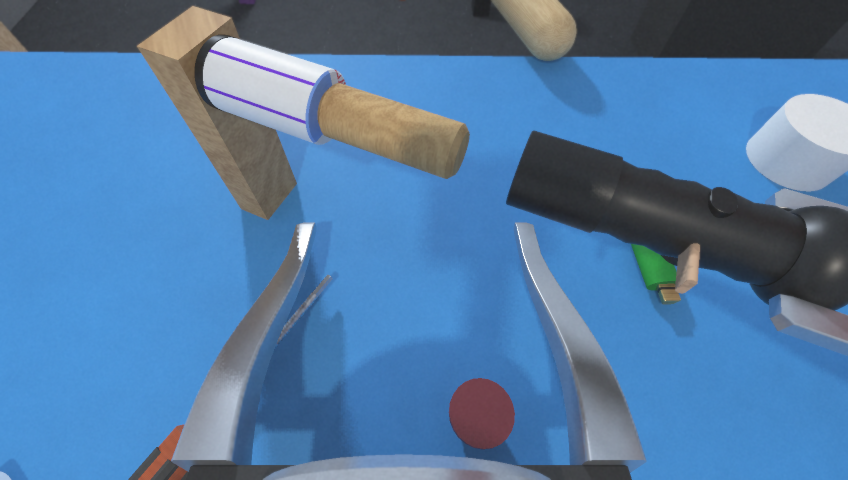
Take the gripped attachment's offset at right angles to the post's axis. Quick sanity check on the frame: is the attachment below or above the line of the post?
Above
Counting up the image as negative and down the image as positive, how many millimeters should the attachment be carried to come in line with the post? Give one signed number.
+1 mm
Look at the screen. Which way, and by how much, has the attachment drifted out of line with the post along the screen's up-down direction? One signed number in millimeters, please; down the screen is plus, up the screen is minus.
-1 mm
